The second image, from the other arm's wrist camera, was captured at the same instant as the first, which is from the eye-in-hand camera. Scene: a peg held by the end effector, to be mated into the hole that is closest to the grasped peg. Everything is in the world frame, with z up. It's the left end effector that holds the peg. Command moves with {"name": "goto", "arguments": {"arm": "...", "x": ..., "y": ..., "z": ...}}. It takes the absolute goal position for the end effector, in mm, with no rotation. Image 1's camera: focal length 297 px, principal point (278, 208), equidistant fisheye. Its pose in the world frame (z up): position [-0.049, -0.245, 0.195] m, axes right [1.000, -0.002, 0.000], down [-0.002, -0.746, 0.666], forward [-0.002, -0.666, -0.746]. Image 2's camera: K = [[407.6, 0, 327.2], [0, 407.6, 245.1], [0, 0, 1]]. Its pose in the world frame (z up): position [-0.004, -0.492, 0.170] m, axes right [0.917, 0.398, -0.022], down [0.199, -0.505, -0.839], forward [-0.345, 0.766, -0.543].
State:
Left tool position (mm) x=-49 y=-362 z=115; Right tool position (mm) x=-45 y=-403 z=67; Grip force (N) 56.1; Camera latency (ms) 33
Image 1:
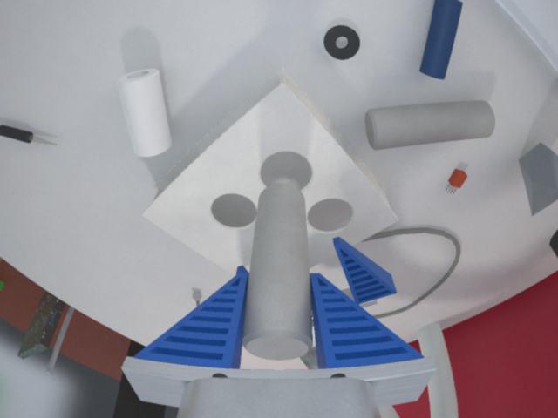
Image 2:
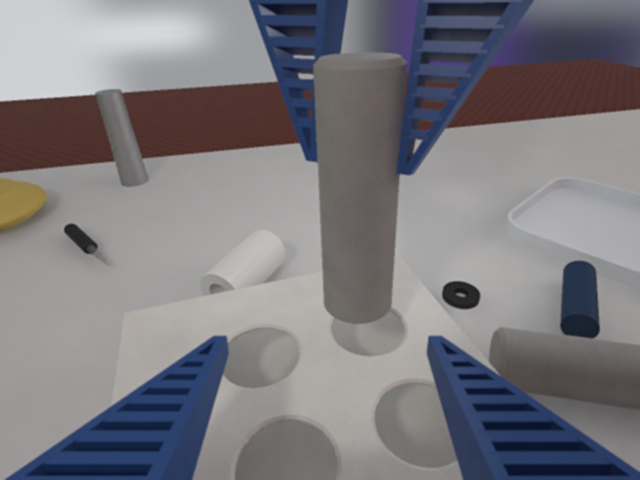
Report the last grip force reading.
56.1 N
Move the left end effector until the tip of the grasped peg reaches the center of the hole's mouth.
{"name": "goto", "arguments": {"arm": "left", "x": -46, "y": -355, "z": 97}}
